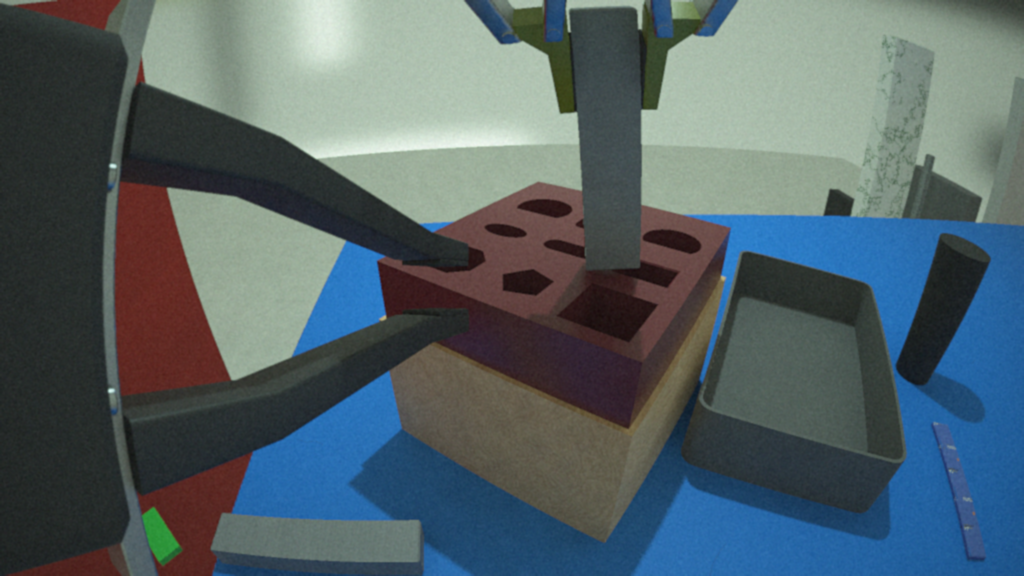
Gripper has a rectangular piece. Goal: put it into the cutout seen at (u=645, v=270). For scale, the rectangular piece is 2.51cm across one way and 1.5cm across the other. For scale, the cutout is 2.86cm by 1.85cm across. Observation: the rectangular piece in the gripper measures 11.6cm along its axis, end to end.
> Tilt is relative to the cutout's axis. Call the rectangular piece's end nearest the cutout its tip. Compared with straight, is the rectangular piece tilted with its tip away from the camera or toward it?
It's tilted with its tip away from the camera.
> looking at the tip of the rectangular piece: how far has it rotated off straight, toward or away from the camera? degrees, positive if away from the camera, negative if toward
+7°
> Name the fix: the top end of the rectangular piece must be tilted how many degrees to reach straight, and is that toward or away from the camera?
7 degrees away from the camera
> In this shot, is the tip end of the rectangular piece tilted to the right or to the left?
It's tilted to the right.
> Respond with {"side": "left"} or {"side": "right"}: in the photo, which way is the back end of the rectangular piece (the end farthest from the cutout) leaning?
{"side": "left"}
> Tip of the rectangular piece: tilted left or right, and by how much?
Right by 5°
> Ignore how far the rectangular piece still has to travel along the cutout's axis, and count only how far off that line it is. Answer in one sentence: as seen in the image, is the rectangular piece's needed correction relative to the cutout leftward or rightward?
Its needed correction is rightward.
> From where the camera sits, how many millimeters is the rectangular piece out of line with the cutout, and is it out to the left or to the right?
16.8 mm, to the left
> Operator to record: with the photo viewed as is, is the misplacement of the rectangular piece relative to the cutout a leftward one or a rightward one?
Leftward
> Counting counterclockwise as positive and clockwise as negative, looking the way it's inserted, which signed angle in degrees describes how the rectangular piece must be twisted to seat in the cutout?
-30°
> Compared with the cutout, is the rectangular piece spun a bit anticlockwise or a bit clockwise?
anticlockwise
